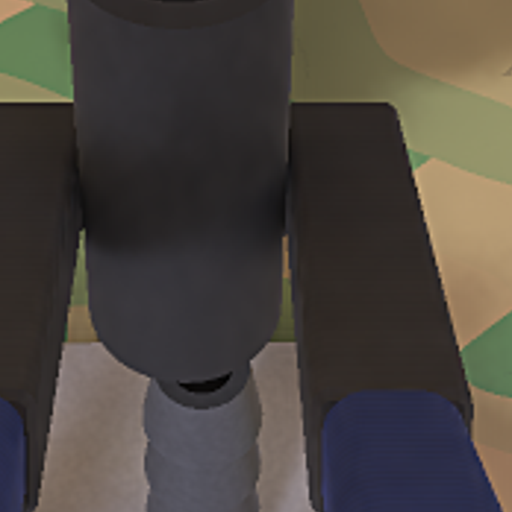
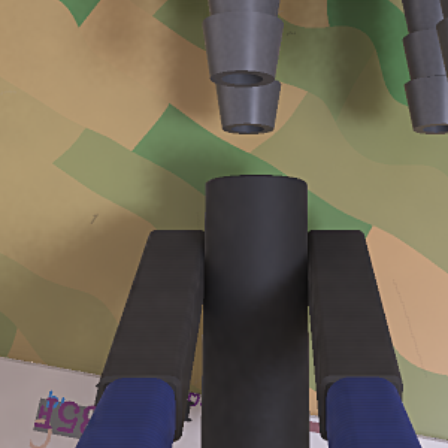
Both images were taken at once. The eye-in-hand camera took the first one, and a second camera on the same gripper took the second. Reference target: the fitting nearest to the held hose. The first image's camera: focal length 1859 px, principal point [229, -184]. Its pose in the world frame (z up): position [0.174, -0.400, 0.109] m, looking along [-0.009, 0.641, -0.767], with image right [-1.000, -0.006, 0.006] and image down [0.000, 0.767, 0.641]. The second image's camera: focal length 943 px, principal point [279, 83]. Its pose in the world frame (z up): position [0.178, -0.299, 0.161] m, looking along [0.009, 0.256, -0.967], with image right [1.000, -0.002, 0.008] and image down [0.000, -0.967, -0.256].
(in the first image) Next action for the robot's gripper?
Shift the held hose 1.3 mm to the right and 0.7 mm nearer to the camera. Then guide it straight on.
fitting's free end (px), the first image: [202, 366]
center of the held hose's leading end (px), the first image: [185, 300]
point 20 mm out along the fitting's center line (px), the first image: [201, 211]
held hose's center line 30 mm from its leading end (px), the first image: [181, 38]
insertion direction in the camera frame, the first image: [-0.01, 0.77, 0.64]
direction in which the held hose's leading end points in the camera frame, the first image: [-0.01, 0.77, 0.64]
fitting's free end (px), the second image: [248, 129]
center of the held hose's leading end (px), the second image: [256, 182]
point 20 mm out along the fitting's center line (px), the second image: [247, 264]
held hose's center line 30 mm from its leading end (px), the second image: [255, 394]
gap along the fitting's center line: 8.0 mm
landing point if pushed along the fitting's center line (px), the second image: [256, 130]
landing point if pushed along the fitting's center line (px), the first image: [186, 359]
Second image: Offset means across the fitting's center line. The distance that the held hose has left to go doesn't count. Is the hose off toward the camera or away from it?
away
